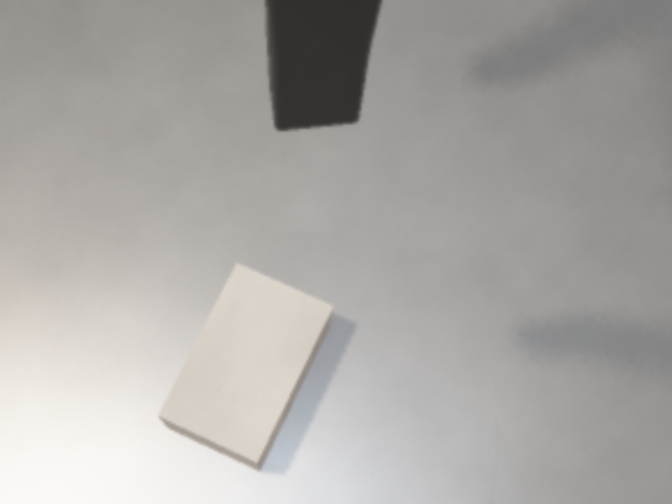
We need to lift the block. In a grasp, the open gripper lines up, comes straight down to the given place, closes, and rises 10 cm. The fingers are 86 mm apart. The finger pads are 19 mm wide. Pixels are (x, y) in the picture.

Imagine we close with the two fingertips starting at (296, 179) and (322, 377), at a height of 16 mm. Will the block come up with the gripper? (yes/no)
no
